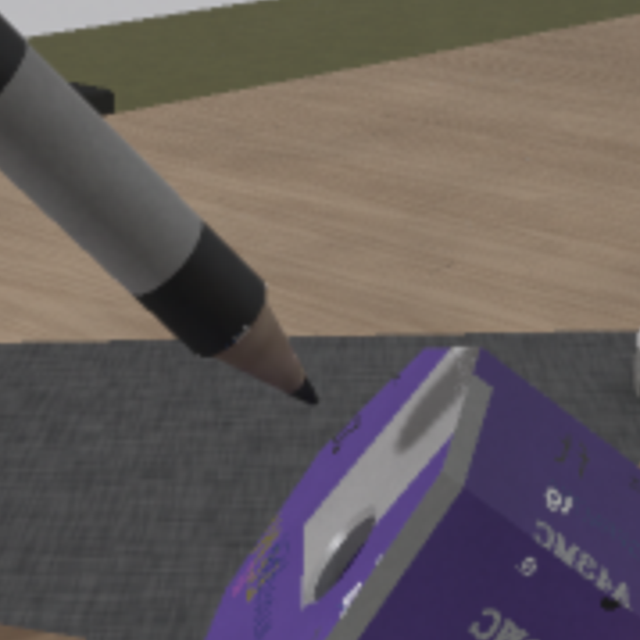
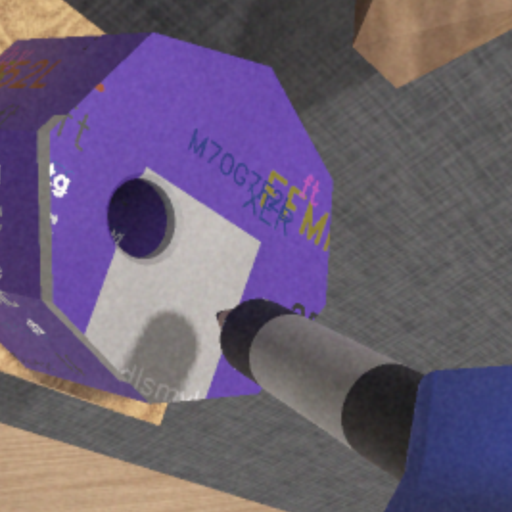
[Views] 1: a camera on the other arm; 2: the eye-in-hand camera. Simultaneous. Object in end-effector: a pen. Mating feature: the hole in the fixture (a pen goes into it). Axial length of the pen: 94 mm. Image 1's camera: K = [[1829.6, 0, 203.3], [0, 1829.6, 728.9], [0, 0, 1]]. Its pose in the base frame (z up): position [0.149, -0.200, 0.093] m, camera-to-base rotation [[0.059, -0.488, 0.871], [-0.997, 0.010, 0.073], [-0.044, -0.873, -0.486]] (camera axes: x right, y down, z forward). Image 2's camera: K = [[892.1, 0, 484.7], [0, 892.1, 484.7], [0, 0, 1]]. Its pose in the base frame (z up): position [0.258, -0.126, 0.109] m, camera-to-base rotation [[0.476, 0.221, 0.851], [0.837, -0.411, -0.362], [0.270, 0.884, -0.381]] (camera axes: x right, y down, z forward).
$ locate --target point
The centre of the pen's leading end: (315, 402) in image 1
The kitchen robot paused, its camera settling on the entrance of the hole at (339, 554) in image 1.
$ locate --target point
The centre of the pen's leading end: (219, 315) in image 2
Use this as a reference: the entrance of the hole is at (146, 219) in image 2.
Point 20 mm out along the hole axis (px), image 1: (196, 452)
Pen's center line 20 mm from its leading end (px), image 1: (200, 289)

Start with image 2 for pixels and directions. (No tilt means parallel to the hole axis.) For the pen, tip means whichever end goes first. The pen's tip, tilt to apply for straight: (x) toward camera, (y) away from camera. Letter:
x
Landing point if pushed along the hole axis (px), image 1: (392, 459)
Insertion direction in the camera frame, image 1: [0.81, 0.54, 0.25]
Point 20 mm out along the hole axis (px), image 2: (236, 230)
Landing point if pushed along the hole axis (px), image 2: (172, 305)
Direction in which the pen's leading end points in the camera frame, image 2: [-0.57, -0.35, 0.74]
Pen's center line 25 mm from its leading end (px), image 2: (286, 354)

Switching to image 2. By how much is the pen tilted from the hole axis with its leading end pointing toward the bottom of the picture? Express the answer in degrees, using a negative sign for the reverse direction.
-6

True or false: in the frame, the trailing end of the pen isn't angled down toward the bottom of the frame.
False

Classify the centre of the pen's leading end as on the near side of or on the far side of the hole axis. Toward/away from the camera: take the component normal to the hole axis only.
Far side

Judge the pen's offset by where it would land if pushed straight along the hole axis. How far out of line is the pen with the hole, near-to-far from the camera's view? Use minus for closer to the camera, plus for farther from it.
+6.0 mm

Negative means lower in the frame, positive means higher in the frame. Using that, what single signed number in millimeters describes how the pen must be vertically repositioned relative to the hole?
+12.2 mm
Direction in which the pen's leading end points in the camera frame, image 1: [0.65, 0.50, 0.57]

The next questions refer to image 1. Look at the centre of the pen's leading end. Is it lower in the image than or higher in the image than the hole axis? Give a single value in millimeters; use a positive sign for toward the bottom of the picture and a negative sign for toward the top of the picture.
-12.2

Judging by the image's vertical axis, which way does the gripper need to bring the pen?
Down

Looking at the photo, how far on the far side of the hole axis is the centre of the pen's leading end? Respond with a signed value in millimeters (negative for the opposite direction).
6.0
